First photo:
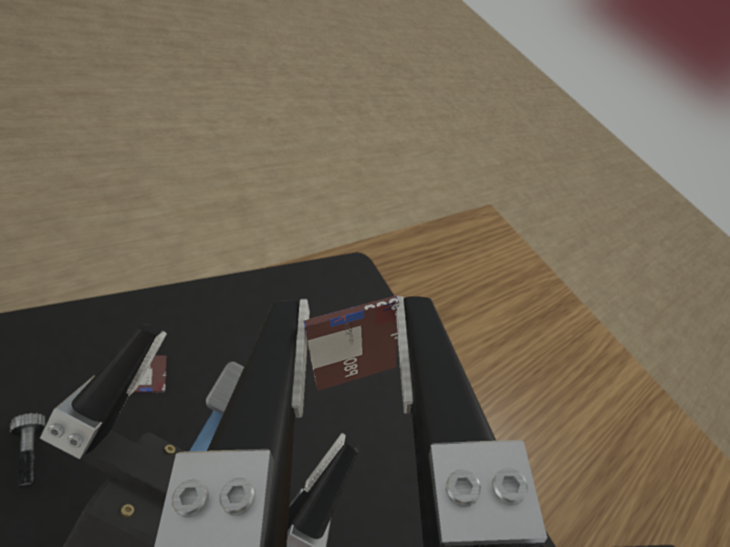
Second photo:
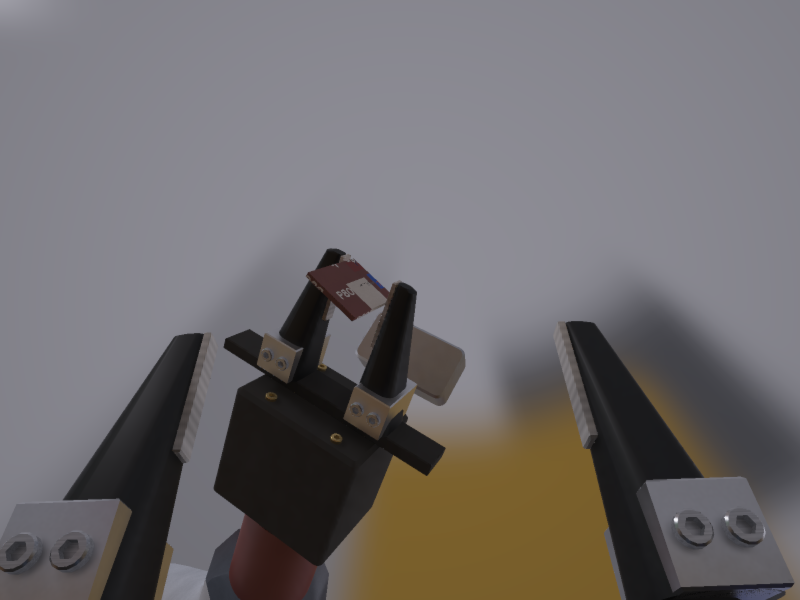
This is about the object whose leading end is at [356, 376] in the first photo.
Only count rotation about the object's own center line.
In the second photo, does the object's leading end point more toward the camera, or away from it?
toward
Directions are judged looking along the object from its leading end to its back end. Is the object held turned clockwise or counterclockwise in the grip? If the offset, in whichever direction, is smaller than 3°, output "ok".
clockwise
